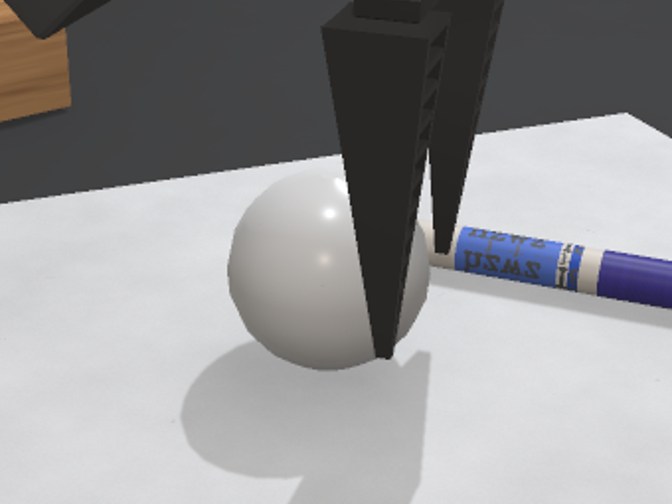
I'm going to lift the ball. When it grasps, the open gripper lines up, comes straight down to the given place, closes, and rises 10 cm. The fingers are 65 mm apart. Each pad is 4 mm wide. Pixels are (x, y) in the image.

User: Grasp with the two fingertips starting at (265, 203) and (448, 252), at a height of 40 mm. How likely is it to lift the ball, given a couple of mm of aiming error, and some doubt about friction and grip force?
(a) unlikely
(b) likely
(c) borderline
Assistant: c
